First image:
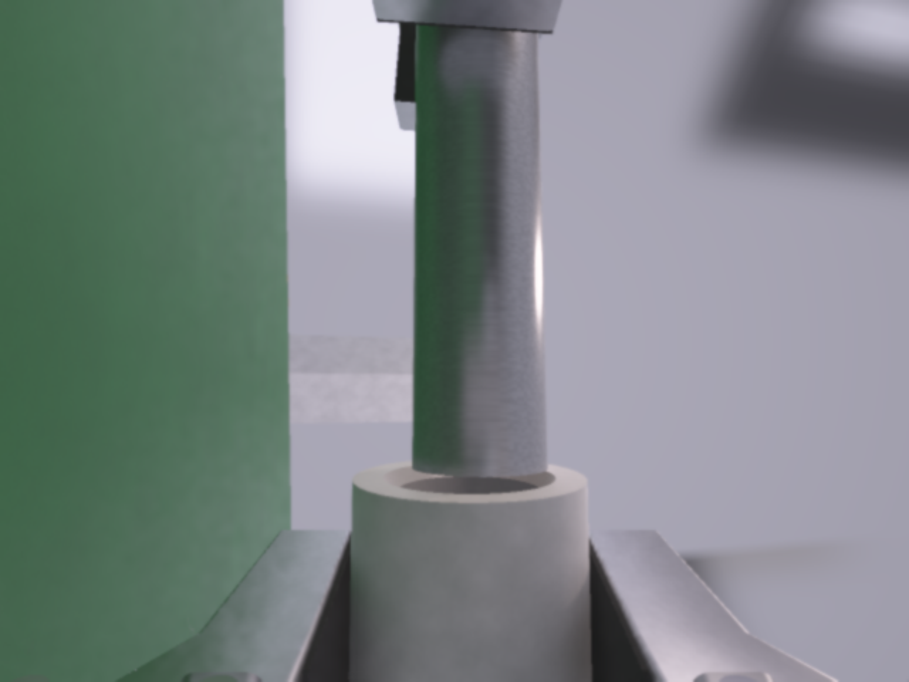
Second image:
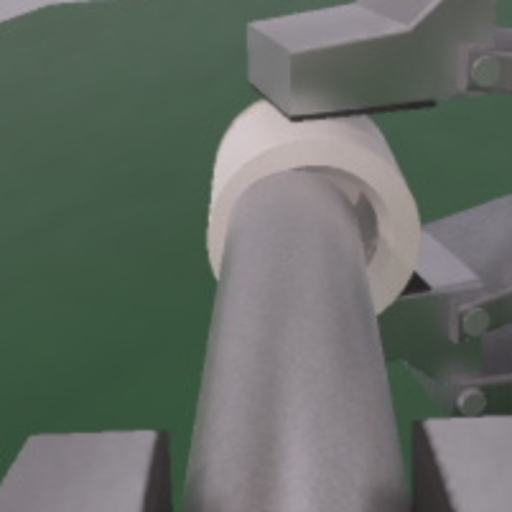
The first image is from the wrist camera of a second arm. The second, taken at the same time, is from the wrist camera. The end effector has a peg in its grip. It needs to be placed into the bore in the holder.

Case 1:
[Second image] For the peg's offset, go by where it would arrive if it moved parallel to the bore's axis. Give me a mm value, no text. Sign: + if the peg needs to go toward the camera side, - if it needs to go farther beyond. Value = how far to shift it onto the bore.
-1.8
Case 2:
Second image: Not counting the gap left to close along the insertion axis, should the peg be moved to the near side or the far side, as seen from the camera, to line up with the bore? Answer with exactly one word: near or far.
far
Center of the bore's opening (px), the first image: (469, 475)
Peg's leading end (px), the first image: (479, 467)
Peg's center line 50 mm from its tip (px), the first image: (477, 122)
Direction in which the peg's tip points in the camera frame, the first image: [0.00, 0.99, -0.12]
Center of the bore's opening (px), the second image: (314, 240)
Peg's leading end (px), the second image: (293, 232)
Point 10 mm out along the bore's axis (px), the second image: (319, 272)
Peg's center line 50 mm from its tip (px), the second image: (295, 469)
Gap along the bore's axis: 0.5 mm
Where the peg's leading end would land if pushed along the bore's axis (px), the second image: (292, 231)
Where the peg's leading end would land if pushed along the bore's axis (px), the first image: (479, 471)
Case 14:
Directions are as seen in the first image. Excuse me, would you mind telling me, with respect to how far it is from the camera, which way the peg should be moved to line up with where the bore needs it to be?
Nearer the camera
